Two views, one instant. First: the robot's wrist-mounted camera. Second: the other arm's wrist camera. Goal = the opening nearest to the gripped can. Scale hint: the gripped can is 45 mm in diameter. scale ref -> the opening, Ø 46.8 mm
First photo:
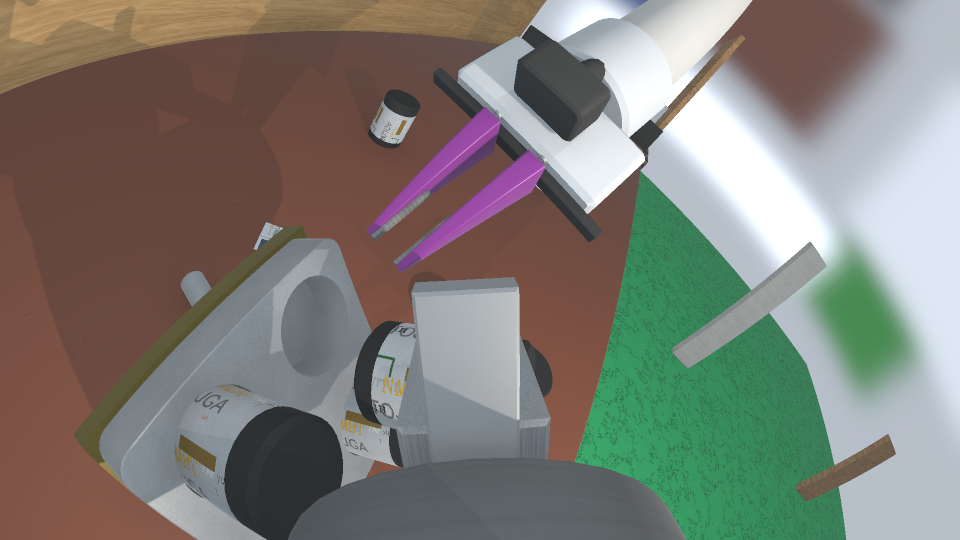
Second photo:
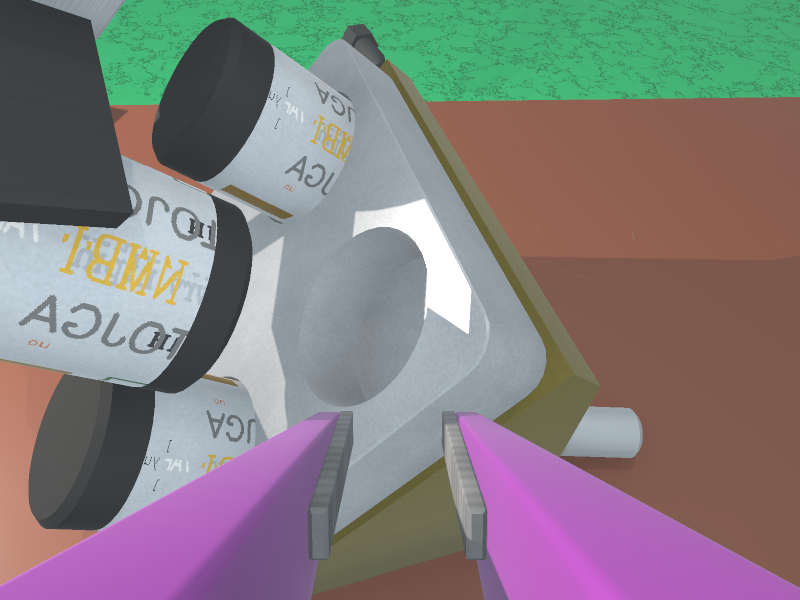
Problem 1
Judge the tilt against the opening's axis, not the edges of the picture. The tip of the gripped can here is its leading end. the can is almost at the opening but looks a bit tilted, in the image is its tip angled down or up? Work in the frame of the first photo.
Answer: its tip is angled up.
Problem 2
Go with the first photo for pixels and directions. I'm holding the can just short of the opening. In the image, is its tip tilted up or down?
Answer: Up
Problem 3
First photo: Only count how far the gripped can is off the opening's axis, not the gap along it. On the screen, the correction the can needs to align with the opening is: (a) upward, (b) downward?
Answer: (a) upward
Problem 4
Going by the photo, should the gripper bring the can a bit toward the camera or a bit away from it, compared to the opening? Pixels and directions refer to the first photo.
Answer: A bit toward the camera, 9 mm.
